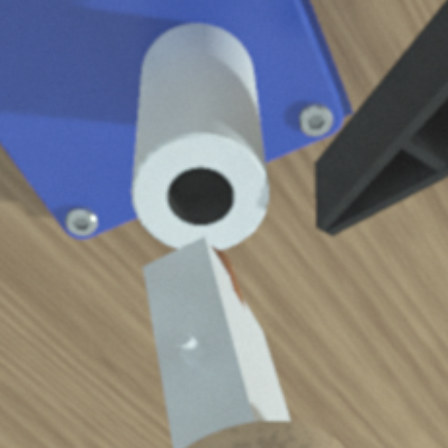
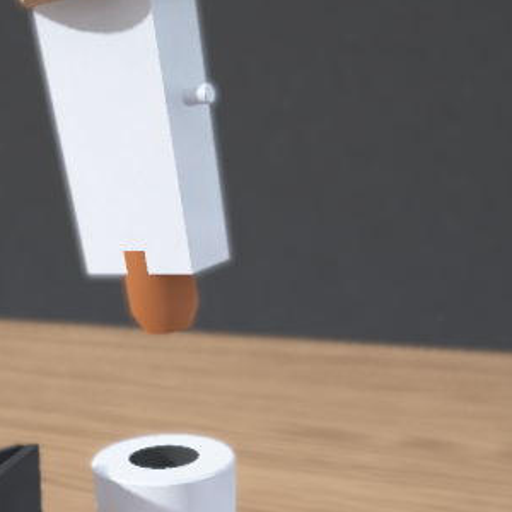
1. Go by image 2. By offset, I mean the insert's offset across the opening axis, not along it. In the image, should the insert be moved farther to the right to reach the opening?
No
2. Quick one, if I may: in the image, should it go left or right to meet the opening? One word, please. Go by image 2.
left
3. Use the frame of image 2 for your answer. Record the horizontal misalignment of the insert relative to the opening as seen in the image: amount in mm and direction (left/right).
1.7 mm right
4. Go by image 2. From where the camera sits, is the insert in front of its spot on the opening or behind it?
in front
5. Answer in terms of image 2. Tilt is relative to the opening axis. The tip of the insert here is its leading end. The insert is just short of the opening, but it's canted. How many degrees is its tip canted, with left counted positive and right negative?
-7°
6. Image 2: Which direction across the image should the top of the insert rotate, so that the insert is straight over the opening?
Right
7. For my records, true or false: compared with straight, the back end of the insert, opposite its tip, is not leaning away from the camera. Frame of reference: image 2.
True
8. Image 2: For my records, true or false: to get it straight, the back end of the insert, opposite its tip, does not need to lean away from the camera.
False
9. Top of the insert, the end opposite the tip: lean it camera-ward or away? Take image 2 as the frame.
Away
